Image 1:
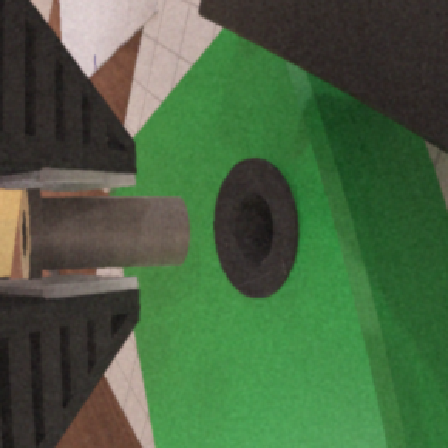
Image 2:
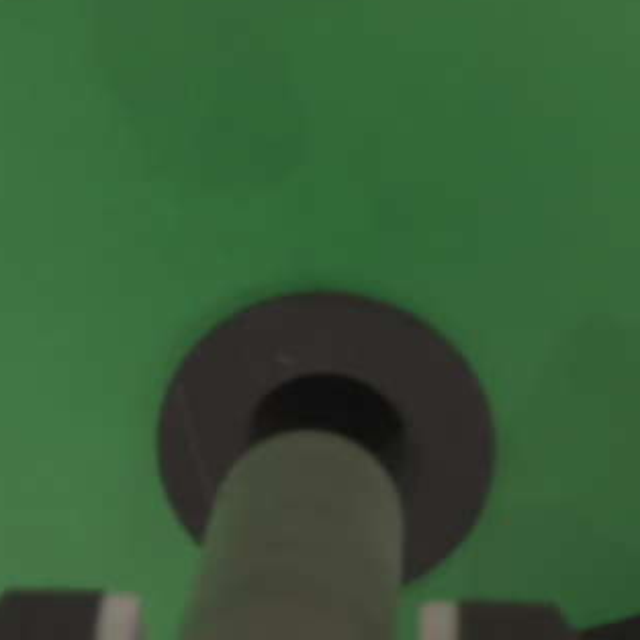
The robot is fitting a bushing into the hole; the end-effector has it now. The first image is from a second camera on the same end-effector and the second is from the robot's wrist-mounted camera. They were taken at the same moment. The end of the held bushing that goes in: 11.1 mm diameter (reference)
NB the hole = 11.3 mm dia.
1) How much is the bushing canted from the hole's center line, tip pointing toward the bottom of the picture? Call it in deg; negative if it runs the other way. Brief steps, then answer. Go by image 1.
Tip at [177, 230]
20 mm back along its center line: [52, 233]
If it were straight, that would be at [57, 235]
The difference has a component of 2.7 px toward the top of the picture
At about 6.71 px/mm, that's 2.7 / 6.71 = 0.4 mm
Its back end leans asin(0.4 / 20) = 1° that way, so its tip points toward the bottom of the picture
So: +1

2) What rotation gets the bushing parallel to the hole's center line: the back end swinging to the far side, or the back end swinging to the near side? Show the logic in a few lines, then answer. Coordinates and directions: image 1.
If it were straight, the bushing would be seen about 61° from end-on
It's seen about 71° from end-on
Its back end leans 71 - 61 = 10° to the far side, so its tip points to the near side
So: near side

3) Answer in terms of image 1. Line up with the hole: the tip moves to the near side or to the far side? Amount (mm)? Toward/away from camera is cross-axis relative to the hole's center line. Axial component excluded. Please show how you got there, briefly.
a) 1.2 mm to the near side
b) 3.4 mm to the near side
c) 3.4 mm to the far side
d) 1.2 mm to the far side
Image 1: tip at [177, 230], hole at [249, 228]
Image 2: tip at [307, 524], hole at [324, 456]
Let g be the gap along the axis, d the offset away from image 1's camera, and s the offset downward in image 1
s ≈ -0.1 mm
In image 1 it looks 11.4 mm out along the axis: 0.82 g + 0.57 d = 11.4
In image 2 it looks 3.8 mm out along the axis: 0.57 g - 0.81 d + 0.11 s = 3.8
Solving: g = 11.5 mm, d = 3.4 mm
So: b
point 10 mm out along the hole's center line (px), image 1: [196, 230]
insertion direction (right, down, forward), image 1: [0.91, -0.04, 0.42]
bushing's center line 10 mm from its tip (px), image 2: [290, 623]
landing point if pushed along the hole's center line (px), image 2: [325, 410]
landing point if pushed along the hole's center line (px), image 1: [237, 228]
